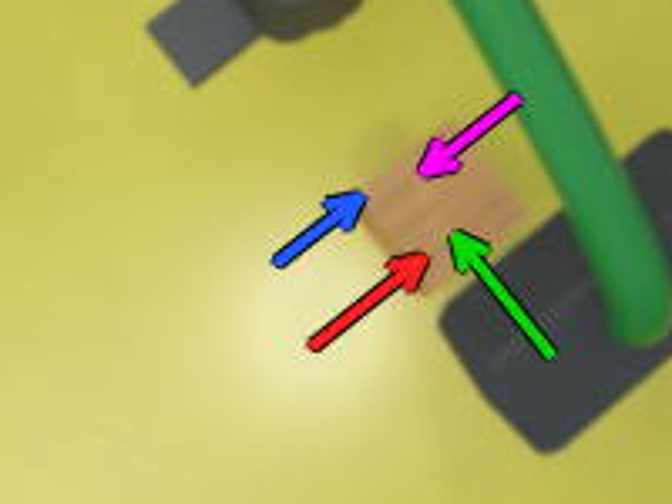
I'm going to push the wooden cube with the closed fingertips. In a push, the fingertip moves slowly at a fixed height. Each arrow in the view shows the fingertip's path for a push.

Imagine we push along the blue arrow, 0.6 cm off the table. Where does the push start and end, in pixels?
From (278, 261) to (358, 198)

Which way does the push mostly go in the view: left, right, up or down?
right

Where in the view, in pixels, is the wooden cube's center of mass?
(435, 211)

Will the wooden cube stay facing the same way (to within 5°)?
No.
